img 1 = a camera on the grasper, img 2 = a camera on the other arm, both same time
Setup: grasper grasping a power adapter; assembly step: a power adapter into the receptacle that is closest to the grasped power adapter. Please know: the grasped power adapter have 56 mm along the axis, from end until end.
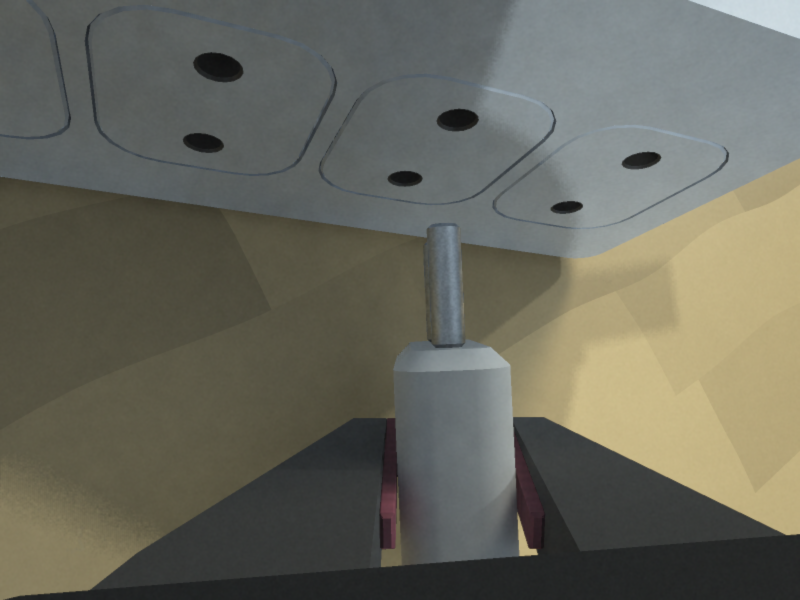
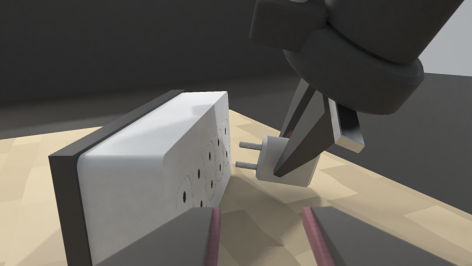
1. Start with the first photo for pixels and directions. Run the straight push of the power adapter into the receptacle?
No. Tilt the power adapter's back end 13.9° towards the camera, pivoting on its leading end. Turn it 22.7° clockwise, as seen from its back end. Shift the power adapter 0.0013 m left and 0.0007 m towards the camera. Then guide it straight in.
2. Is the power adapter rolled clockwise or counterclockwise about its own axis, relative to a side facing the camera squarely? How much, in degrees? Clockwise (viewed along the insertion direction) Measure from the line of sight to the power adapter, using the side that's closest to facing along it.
3.3° clockwise
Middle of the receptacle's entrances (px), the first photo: x=429, y=152
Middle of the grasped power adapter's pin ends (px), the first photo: x=439, y=234
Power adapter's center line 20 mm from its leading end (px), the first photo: x=445, y=372
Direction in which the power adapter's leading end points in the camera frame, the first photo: [-0.04, -1.00, 0.03]
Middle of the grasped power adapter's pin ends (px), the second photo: x=237, y=154
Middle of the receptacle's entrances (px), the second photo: x=219, y=155
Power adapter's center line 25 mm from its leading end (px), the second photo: x=271, y=159
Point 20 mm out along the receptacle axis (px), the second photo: x=246, y=154
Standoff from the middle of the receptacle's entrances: 0.0129 m
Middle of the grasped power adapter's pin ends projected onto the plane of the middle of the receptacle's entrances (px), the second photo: x=219, y=154
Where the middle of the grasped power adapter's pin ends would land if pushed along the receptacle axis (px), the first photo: x=437, y=154
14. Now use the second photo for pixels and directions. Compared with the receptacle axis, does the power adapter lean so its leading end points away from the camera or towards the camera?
Towards
